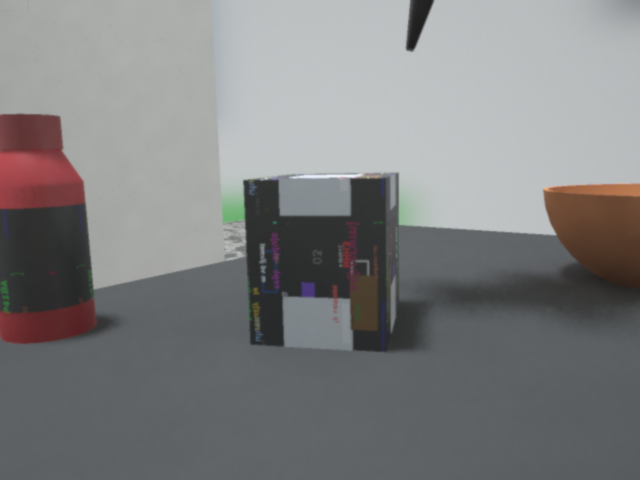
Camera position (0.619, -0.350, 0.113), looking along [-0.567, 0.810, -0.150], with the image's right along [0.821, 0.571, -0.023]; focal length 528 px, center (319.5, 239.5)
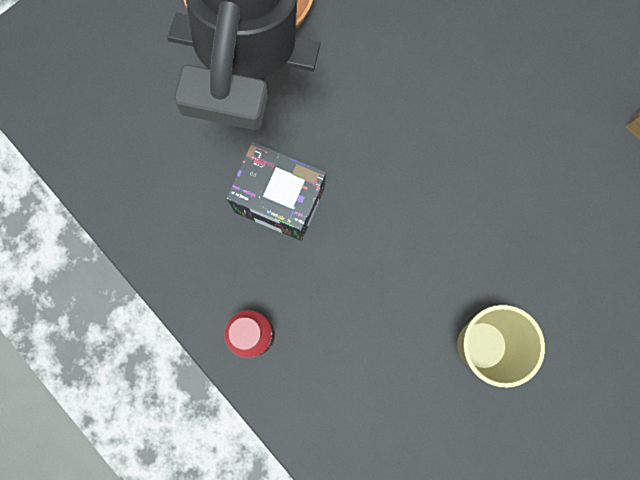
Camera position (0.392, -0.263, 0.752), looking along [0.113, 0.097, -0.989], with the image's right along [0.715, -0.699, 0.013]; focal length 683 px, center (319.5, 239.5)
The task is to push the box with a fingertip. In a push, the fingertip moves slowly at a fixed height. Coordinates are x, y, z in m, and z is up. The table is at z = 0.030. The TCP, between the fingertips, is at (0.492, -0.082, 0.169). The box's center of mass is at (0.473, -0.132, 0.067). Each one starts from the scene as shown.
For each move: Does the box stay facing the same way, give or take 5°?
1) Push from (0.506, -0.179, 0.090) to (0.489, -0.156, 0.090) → Yes
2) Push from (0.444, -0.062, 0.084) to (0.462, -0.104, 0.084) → Yes
